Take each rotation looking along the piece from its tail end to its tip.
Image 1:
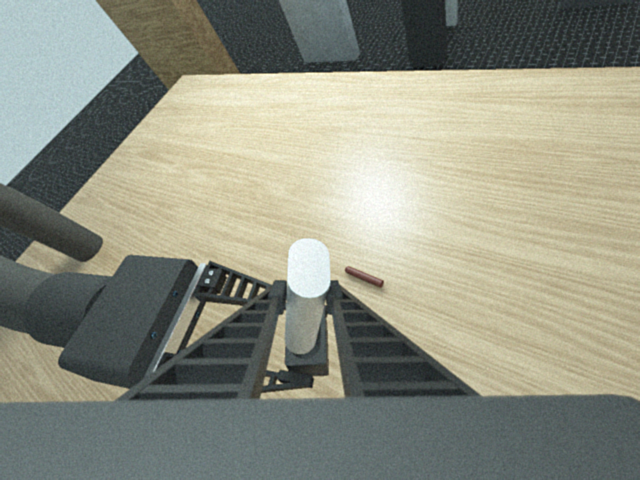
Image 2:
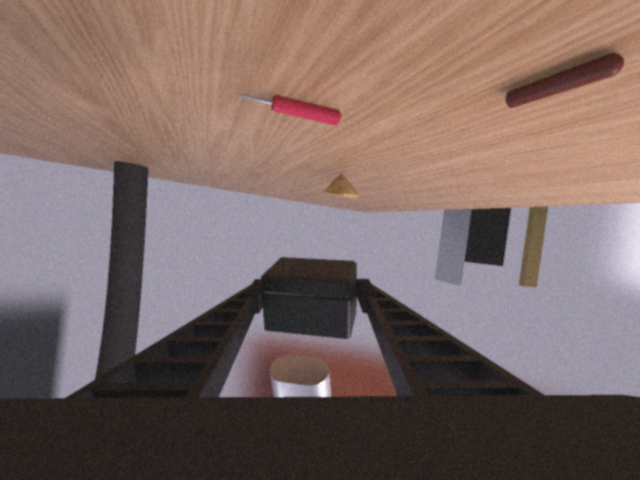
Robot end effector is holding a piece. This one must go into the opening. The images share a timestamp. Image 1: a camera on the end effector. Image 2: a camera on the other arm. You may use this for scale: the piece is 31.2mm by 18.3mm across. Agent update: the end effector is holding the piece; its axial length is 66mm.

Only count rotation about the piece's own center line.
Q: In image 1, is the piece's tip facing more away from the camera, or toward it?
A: Away
